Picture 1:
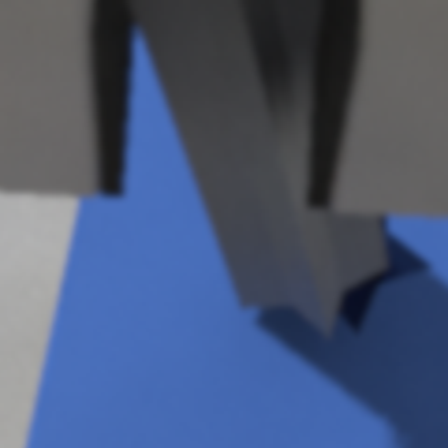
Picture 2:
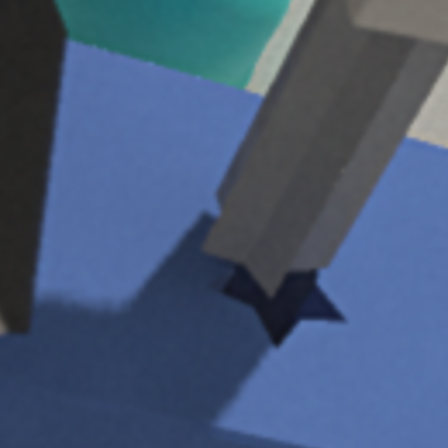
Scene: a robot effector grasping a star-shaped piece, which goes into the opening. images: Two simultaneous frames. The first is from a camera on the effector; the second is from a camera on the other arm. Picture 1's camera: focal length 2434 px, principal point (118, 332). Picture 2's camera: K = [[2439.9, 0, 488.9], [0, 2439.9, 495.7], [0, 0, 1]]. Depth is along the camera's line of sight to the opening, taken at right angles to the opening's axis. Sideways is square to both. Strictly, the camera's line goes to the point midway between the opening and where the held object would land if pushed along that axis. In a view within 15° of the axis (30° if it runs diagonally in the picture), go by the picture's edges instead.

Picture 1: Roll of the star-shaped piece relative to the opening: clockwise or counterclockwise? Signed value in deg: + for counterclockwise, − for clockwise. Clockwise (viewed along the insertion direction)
8
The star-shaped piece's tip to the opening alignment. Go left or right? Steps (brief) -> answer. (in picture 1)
Tip at (307, 265), opening at (344, 251)
Gap along the axis ≈ 1.9 mm
Pushed straight in, it lands at (307, 273)
Its miss has a component of 36.1 px left
Scale that way ≈ 12.79 px/mm
Offset = 36.1 / 12.79 = 2.8 mm
=> right
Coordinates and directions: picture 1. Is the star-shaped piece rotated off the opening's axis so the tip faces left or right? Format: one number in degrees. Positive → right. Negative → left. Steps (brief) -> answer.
Tip at (307, 265)
30 mm back along its center line: (268, 119)
If it were straight, that would be at (310, 120)
The difference has a component of 41.8 px left
At about 15.19 px/mm, that's 41.8 / 15.19 = 2.8 mm
Its back end leans asin(2.8 / 30) = 5° that way, so its tip points right
=> 5
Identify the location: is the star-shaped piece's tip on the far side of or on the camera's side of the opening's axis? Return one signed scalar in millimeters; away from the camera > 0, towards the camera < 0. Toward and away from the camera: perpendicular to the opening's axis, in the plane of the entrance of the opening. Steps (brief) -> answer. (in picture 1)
Picture 1: tip at (307, 265), opening at (344, 251)
Picture 2: tip at (261, 242), opening at (278, 284)
Let g be the gap along the axis, d the offset away from picture 1's camera, and s the offset to the right in picture 1
s ≈ -2.8 mm
In picture 1 it looks -1.3 mm out along the axis: 0.32 g + 0.95 d + 0.02 s = -1.3
In picture 2 it looks 2.2 mm out along the axis: 0.66 g + 0.41 d - 0.63 s = 2.2
Solving: g = 1.9 mm, d = -1.9 mm
=> -1.9
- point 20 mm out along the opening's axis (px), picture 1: (350, 159)
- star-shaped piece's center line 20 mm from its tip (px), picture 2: (348, 84)
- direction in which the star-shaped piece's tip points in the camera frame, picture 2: [-0.42, 0.56, 0.71]
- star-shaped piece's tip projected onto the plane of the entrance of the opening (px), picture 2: (253, 255)
